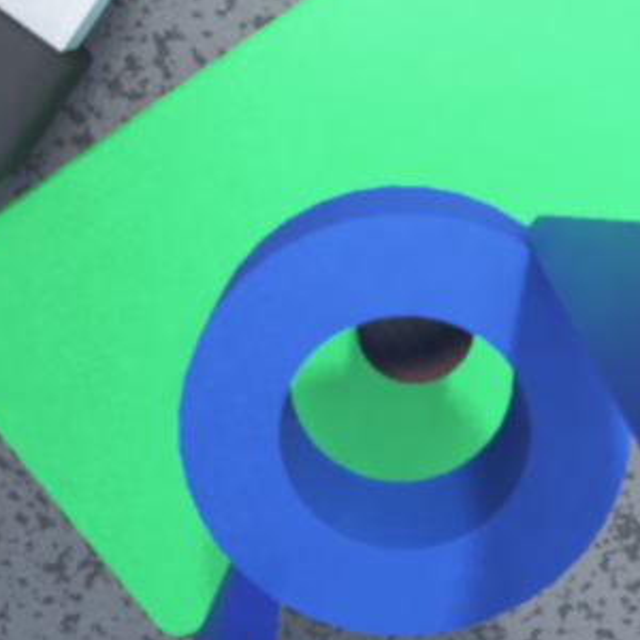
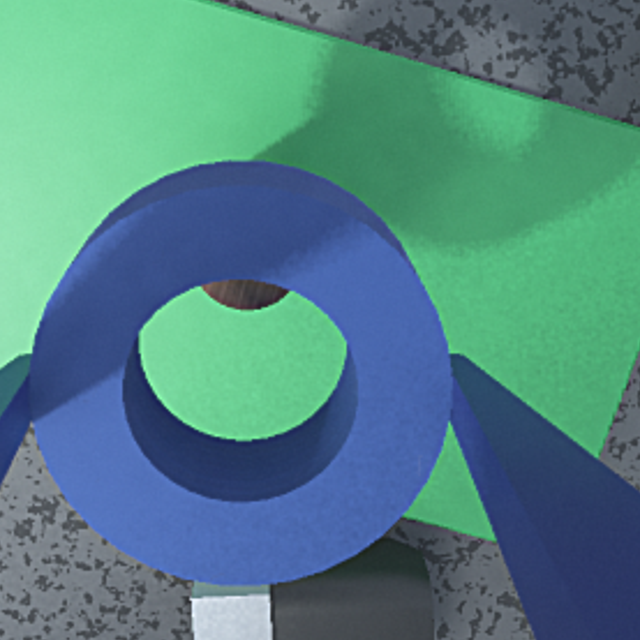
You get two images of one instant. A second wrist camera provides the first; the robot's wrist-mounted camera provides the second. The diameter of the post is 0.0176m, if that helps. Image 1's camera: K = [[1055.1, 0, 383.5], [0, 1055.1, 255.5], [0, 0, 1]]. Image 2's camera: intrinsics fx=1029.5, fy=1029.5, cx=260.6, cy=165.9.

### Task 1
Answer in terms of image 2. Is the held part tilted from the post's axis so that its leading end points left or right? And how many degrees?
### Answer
0 degrees

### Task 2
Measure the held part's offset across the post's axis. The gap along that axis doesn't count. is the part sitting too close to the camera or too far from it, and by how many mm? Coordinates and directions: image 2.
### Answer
too far from the camera, 3.9 mm

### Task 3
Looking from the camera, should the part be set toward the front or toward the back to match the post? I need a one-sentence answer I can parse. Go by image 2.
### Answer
It should be set toward the front.
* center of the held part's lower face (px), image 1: [401, 380]
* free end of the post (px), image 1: [415, 328]
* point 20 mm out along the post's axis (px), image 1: [421, 377]
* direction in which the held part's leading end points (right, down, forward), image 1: [-0.01, -0.25, 0.97]
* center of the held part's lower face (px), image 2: [243, 342]
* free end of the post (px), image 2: [247, 256]
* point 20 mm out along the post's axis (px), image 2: [245, 295]
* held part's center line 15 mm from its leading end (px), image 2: [240, 388]
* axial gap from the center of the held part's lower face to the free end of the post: 27.7 mm
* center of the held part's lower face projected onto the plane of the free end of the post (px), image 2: [246, 280]
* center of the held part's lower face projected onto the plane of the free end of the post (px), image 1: [396, 311]
